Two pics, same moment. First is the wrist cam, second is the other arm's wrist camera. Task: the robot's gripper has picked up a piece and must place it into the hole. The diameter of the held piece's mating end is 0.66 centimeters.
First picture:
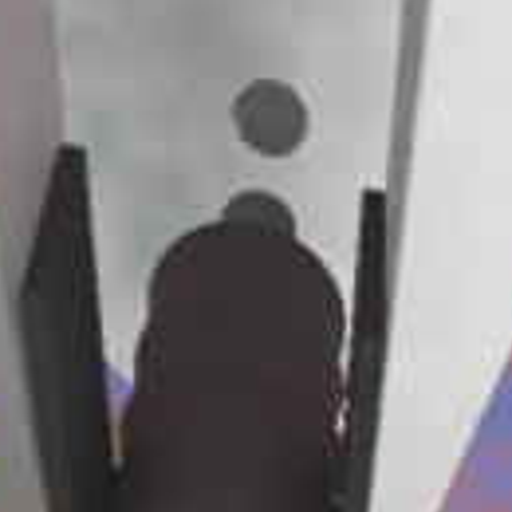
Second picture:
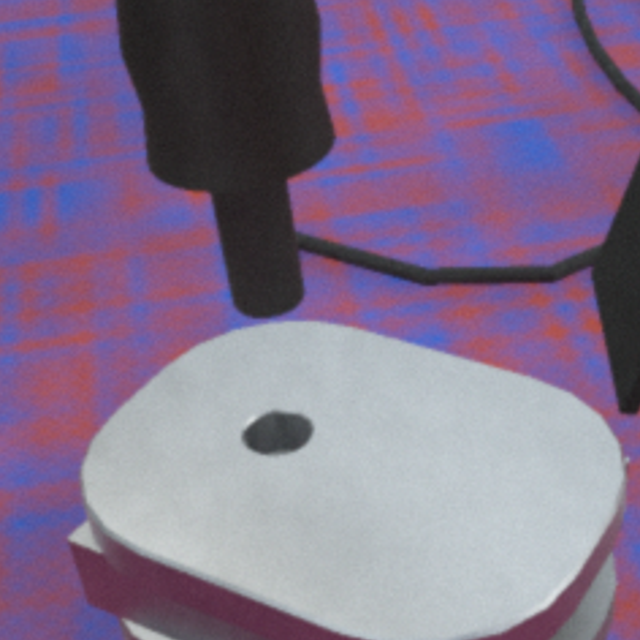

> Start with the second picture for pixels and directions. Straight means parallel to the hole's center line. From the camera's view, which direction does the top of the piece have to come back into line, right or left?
Right
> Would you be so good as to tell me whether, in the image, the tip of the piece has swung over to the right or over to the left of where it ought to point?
It has swung 2° over to the right.
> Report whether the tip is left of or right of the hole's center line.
right
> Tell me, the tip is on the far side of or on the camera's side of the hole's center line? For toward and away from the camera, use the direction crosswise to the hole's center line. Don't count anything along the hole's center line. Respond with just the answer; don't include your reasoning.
camera's side
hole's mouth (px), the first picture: (270, 120)
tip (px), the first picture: (259, 226)
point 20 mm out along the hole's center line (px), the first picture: (258, 237)
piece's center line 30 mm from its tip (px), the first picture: (234, 433)
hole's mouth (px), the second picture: (277, 432)
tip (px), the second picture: (269, 299)
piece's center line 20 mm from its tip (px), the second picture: (229, 80)
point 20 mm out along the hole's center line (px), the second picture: (251, 254)
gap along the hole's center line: 15.8 mm
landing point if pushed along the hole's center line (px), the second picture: (288, 436)
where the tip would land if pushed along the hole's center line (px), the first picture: (268, 135)
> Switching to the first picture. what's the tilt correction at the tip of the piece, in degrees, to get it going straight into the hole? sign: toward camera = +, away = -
+2°
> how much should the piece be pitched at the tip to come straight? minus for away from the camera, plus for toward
+2°
